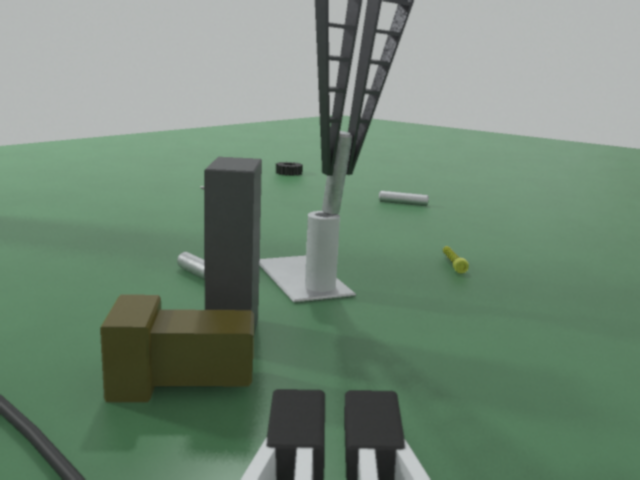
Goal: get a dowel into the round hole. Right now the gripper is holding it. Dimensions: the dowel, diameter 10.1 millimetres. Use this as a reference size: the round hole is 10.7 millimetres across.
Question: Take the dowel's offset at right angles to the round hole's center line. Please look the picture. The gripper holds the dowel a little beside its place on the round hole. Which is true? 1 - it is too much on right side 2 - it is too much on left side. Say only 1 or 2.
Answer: 1
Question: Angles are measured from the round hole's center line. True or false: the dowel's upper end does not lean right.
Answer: false
